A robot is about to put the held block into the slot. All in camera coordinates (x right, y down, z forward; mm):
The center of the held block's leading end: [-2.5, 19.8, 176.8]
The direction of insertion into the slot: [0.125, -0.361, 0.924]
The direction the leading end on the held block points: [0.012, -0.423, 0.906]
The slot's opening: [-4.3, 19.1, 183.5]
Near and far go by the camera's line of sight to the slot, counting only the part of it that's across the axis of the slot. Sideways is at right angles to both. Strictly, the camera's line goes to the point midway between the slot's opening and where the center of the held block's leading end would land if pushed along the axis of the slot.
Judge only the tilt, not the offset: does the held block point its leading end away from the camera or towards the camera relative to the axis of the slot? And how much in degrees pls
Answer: towards, 2 degrees

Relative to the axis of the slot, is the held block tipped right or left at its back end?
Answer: right

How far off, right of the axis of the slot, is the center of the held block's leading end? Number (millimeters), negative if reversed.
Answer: 2

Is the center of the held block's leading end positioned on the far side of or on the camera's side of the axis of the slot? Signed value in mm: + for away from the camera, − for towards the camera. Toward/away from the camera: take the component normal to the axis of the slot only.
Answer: -2
